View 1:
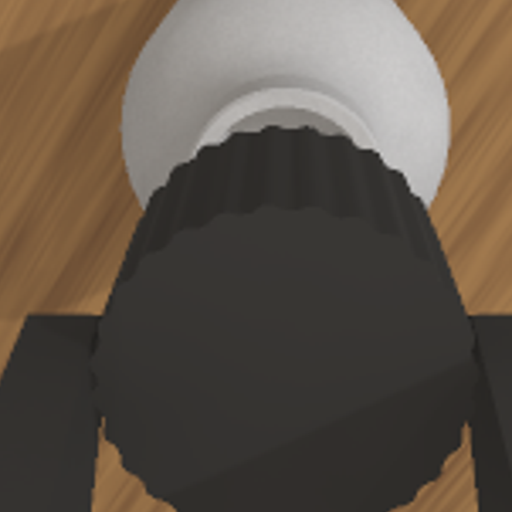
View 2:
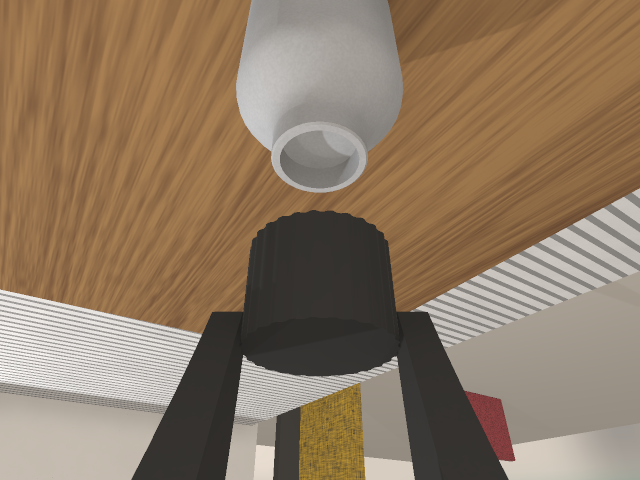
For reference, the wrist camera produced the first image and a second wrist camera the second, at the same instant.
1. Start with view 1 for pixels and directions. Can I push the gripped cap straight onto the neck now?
Yes. It's lined up and straight, so slide it straight on.
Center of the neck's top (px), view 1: [285, 188]
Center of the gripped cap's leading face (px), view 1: [285, 276]
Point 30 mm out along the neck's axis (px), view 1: [285, 269]
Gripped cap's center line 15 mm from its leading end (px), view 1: [285, 335]
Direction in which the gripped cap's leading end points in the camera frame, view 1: [0.00, -0.27, 0.96]
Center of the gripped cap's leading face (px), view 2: [319, 253]
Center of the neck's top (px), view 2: [319, 161]
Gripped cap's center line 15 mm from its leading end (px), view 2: [319, 306]
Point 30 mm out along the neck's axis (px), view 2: [319, 244]
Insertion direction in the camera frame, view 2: [0.00, -0.82, 0.57]
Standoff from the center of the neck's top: 32.7 mm
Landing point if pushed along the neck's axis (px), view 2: [319, 162]
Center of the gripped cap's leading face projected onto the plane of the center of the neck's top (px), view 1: [285, 186]
